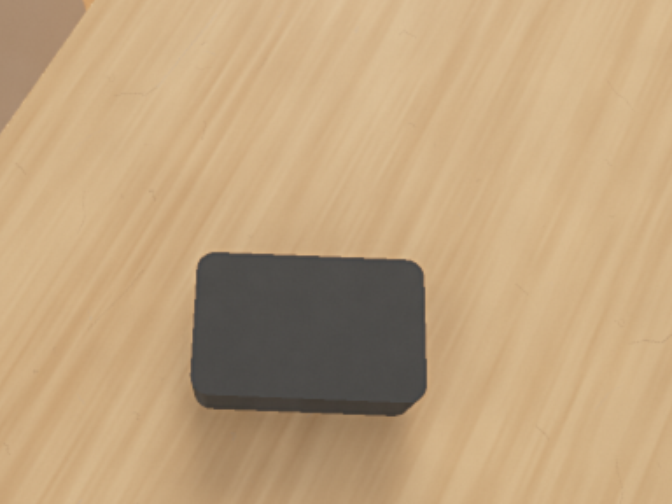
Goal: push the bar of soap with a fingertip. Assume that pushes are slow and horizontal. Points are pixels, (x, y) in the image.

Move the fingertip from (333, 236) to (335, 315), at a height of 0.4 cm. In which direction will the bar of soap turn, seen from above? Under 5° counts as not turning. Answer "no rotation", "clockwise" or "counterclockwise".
clockwise
